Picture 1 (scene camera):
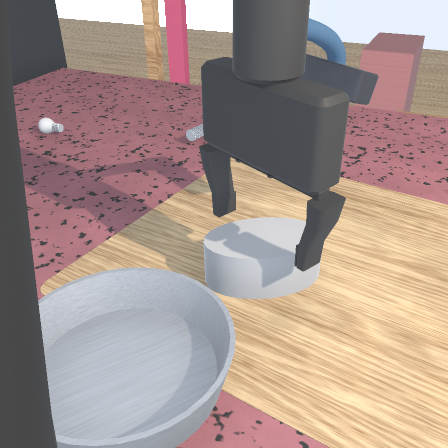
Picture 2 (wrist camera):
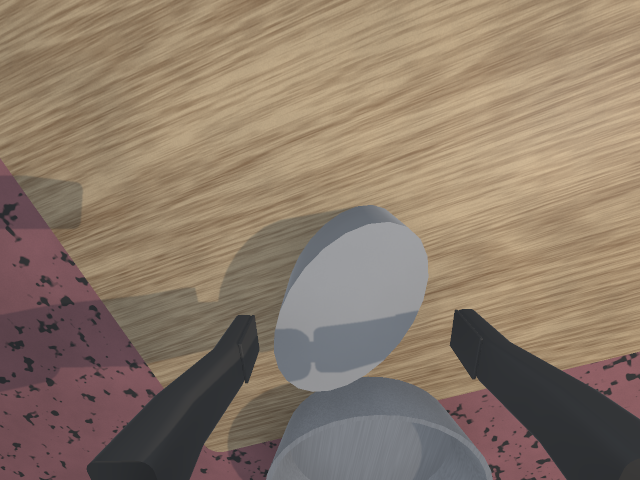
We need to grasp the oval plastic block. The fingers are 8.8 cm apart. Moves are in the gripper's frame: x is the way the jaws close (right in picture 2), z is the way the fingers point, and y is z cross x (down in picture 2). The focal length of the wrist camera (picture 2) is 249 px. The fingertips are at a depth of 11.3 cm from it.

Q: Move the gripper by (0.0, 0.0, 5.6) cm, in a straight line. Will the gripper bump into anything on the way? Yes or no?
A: Yes
